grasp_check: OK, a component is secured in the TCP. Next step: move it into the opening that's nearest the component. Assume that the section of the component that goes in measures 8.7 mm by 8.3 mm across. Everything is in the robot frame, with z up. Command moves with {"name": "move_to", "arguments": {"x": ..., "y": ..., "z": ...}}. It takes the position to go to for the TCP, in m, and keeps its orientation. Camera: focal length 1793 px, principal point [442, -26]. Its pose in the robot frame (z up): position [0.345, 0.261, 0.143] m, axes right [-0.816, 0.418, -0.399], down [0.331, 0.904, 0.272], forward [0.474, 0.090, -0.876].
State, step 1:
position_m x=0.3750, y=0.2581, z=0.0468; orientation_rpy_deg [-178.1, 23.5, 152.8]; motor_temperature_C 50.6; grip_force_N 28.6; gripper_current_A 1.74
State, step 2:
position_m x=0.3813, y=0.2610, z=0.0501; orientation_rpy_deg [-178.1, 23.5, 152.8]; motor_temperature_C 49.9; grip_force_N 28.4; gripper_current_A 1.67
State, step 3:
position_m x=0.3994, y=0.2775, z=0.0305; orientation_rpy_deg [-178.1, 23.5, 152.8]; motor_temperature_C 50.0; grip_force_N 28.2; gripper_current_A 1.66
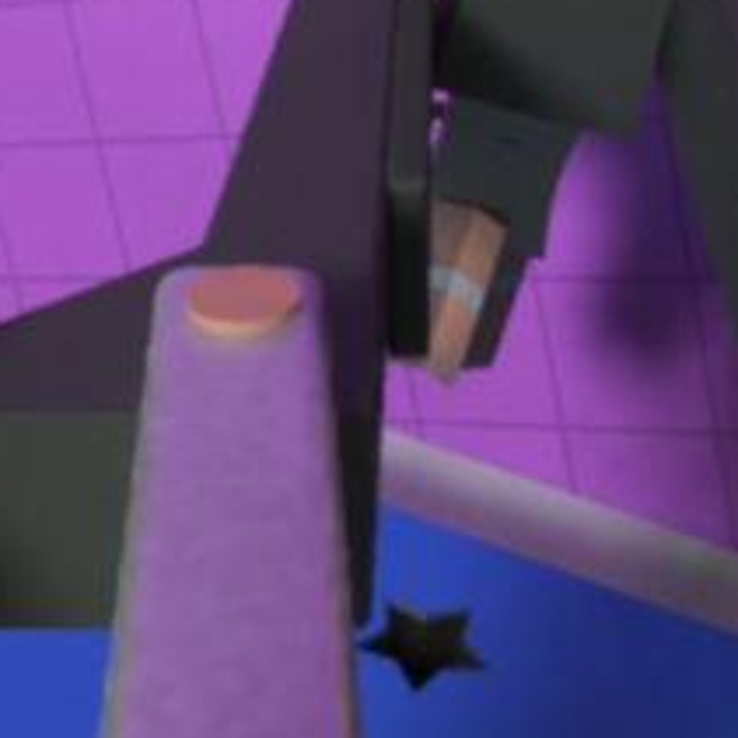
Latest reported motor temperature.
50.0 C
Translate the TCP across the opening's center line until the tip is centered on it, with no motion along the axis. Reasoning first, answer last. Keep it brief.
Now at x=0.3994, y=0.2775, z=0.0305
Move by x=-0.0036, y=0.0024, z=0.0063
x: 0.3994 - 0.0036 = 0.3958
y: 0.2775 + 0.0024 = 0.2799
z: 0.0305 + 0.0063 = 0.0368
Answer: {"name": "move_to", "arguments": {"x": 0.3958, "y": 0.2799, "z": 0.0368}}
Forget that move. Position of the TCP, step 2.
x=0.3813, y=0.2610, z=0.0501
